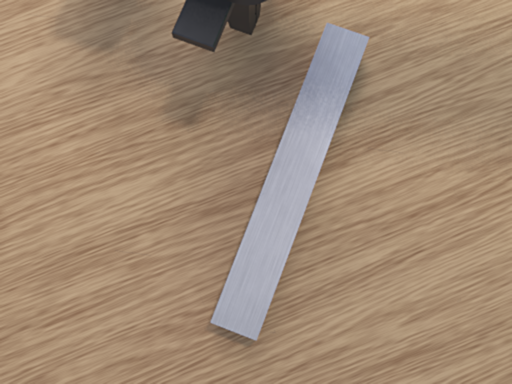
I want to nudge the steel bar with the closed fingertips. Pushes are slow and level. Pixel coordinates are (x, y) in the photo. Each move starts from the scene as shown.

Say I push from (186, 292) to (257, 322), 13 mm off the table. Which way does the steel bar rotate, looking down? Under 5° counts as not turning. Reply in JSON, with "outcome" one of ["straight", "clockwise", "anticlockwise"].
{"outcome": "anticlockwise"}

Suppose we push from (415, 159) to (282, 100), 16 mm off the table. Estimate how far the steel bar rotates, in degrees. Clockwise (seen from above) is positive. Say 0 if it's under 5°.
-25

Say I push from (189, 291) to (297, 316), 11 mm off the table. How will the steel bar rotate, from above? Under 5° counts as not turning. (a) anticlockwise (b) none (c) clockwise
a

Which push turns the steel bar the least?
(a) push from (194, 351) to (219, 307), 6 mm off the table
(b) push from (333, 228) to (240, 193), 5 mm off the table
(a)
